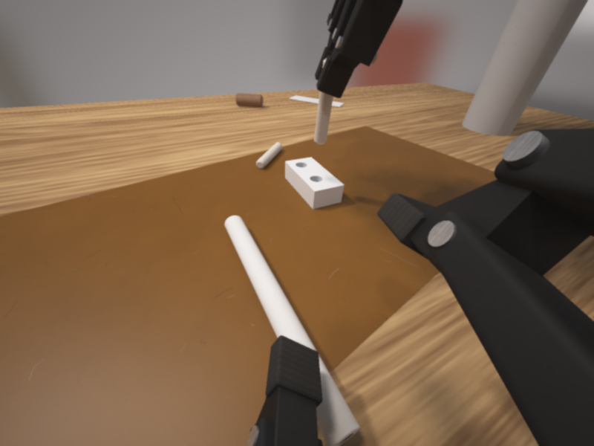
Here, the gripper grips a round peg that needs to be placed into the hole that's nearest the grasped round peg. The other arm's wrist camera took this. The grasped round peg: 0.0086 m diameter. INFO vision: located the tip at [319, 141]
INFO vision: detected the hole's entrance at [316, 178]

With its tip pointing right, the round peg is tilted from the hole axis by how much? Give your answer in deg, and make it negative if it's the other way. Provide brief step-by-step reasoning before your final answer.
Tip at [319, 141]
30 mm back along its center line: [326, 97]
If it were straight, that would be at [324, 95]
The difference has a component of 1.5 px right
At about 1.61 px/mm, that's 1.5 / 1.61 = 0.9 mm
Its top leans asin(0.9 / 30) = 2° that way, so its tip points left
So: -2
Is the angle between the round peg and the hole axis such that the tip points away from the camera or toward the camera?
Away
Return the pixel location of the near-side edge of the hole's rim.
[315, 181]
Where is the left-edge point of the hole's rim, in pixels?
[309, 178]
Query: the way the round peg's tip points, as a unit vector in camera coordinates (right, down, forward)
[-0.06, 0.66, 0.75]
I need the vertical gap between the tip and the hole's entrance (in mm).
28.5
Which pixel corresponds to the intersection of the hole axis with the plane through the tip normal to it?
[320, 142]
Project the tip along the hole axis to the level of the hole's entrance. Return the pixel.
[316, 178]
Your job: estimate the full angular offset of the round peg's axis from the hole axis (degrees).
10
